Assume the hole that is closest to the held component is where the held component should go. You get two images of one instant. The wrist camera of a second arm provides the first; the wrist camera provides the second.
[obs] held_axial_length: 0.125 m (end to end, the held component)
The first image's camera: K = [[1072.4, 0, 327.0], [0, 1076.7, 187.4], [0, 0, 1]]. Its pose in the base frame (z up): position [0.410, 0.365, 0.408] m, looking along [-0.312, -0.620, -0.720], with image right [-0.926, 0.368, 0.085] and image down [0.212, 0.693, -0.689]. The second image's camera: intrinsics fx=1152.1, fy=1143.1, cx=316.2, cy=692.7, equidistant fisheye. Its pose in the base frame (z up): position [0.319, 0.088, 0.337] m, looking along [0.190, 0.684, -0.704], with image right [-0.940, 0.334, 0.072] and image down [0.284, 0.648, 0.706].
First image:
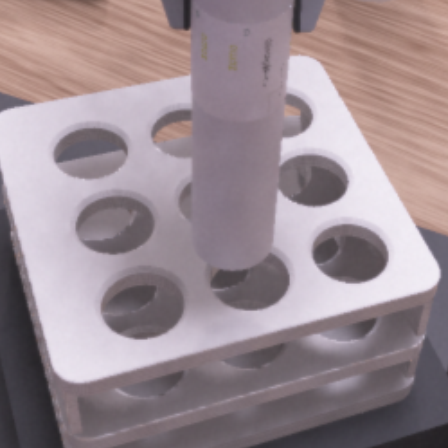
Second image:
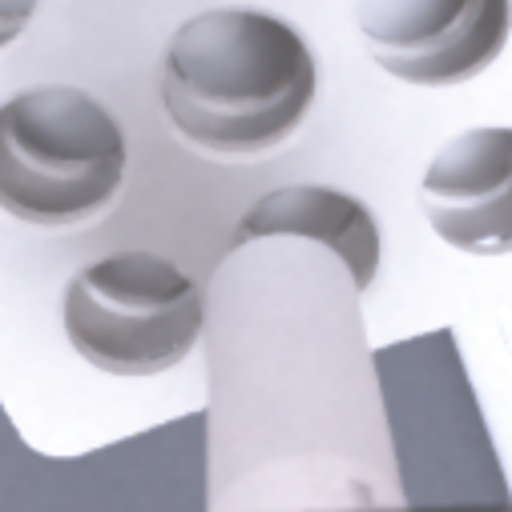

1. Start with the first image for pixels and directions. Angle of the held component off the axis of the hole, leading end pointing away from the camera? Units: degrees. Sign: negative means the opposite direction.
2
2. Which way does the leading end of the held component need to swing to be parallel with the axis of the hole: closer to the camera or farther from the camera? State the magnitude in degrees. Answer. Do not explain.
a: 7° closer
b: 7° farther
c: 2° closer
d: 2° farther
c
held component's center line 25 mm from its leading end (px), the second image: [290, 376]
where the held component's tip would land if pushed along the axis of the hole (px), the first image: [231, 275]
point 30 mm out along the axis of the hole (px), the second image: [323, 332]
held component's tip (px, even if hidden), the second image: [281, 298]
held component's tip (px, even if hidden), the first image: [232, 239]
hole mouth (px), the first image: [250, 275]
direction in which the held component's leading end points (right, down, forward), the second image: [-0.08, -0.73, 0.67]
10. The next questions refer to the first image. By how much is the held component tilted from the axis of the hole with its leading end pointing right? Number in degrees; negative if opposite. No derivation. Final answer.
0
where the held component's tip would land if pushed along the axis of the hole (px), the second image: [277, 258]
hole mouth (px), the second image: [310, 256]
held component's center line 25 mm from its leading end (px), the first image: [234, 184]
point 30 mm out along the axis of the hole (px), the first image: [253, 209]
